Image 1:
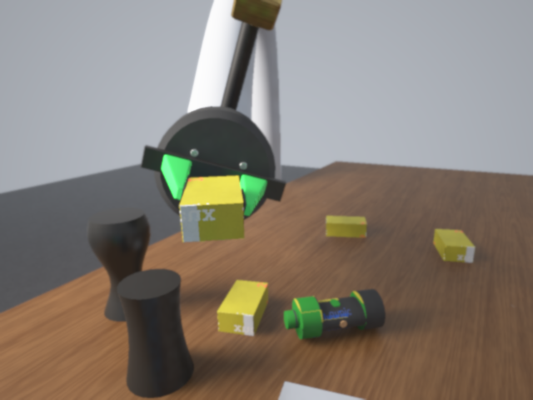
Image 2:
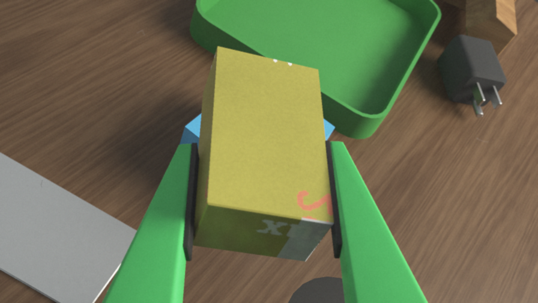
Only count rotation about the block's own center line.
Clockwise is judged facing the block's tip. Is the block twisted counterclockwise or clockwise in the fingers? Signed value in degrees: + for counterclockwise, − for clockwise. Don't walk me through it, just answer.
+18
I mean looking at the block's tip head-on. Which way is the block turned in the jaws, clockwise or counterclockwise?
counterclockwise
